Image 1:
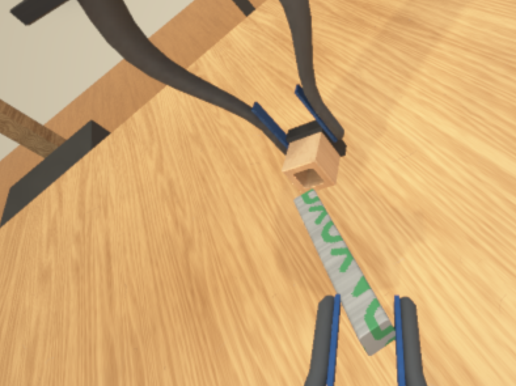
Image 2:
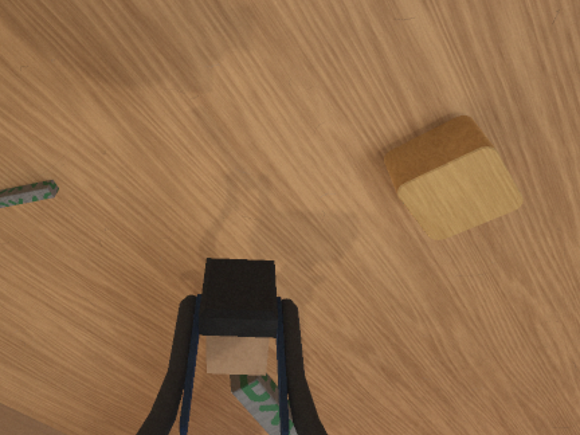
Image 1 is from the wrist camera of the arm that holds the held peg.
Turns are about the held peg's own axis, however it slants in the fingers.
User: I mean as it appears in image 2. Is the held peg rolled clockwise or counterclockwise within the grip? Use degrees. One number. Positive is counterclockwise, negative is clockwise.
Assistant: -22
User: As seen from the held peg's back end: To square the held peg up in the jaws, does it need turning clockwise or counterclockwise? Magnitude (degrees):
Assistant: 22 degrees clockwise
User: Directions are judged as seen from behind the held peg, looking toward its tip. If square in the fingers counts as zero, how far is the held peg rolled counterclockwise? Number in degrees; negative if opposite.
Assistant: 22
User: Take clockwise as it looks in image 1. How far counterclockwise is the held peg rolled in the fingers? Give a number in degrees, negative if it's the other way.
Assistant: 22
